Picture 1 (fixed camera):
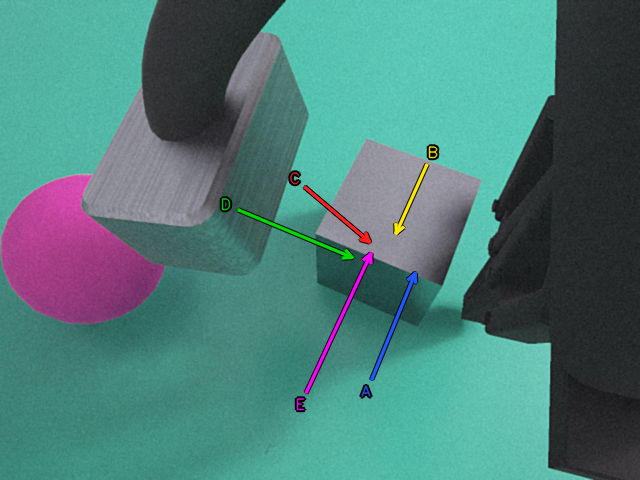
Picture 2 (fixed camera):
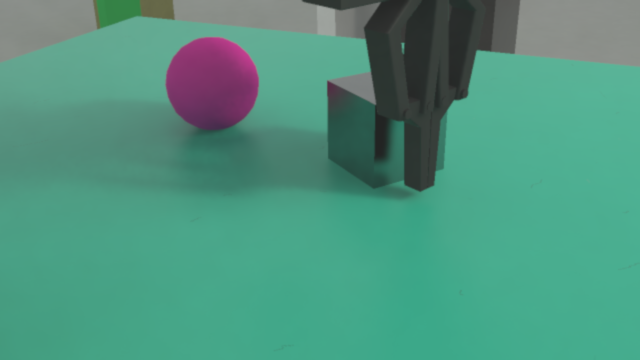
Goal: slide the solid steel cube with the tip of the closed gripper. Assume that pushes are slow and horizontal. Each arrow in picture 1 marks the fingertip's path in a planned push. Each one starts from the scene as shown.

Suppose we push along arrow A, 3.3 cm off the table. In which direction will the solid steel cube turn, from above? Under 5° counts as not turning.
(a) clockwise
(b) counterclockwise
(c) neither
b

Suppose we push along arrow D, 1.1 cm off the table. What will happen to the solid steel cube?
It slides, and turns counterclockwise by about 10° (seen from above).
